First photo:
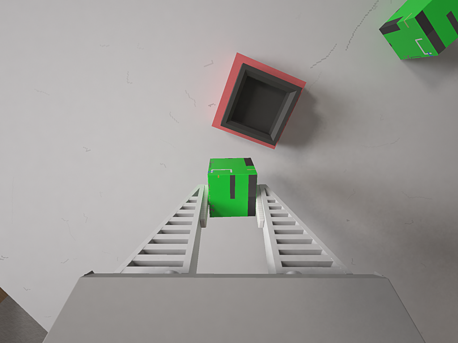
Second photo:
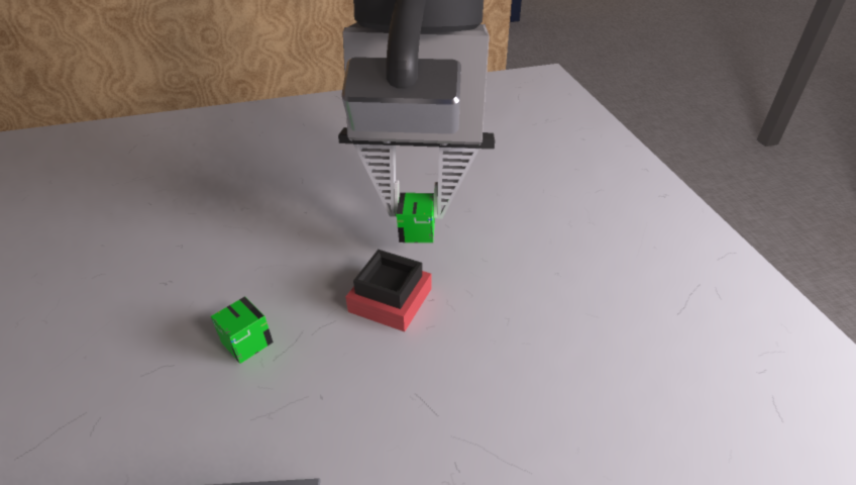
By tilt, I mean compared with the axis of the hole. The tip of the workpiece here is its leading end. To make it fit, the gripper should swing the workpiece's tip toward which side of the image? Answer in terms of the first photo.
Right
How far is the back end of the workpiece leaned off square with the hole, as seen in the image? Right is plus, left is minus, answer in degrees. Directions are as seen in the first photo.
2°
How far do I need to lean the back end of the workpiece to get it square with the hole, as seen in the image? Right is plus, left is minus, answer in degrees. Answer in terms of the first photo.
-2°
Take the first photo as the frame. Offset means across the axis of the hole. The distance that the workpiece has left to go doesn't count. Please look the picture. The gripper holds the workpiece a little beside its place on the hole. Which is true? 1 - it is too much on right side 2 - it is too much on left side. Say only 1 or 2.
2
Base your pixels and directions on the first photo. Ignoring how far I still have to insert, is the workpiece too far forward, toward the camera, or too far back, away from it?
It's too far back.
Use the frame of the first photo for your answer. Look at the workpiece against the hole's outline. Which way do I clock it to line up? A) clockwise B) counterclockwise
A
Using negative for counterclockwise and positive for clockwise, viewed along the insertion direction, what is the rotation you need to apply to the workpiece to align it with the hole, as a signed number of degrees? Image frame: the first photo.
+21°
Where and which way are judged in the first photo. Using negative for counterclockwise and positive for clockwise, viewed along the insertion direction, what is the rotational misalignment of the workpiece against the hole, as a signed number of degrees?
-21°
